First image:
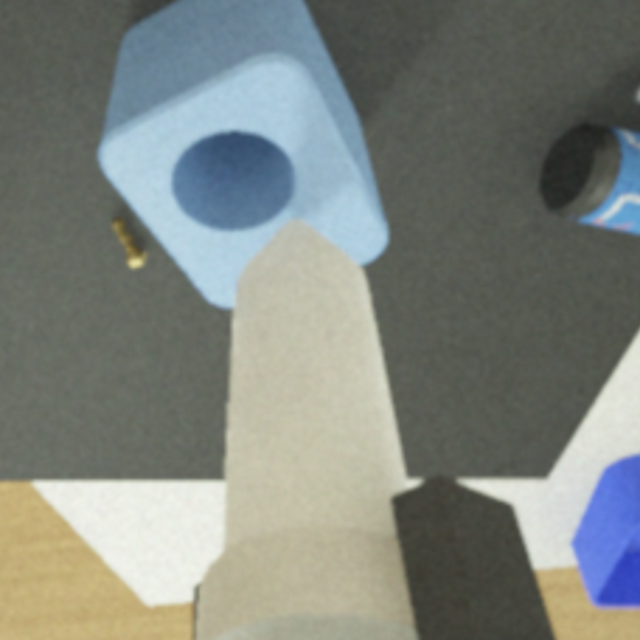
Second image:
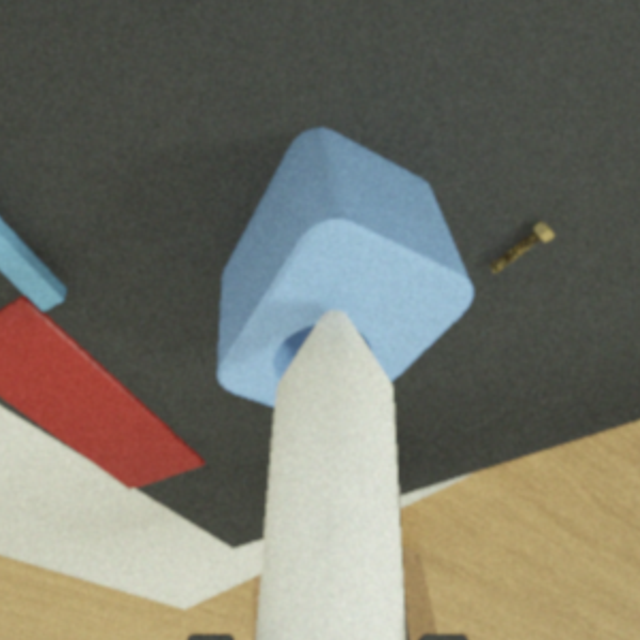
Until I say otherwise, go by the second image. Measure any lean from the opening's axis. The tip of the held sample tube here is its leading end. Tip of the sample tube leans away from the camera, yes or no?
No
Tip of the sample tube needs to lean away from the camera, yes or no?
Yes
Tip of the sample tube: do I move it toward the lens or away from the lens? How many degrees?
Away from the lens, 6°
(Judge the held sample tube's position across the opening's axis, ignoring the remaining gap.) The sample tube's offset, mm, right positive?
4.9 mm
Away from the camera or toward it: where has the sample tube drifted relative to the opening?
Toward it
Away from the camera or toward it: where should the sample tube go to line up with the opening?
Away from it
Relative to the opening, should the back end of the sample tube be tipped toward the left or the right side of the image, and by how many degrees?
Toward the right side, 7 degrees
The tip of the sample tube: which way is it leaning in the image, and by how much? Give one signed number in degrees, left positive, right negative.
-7°
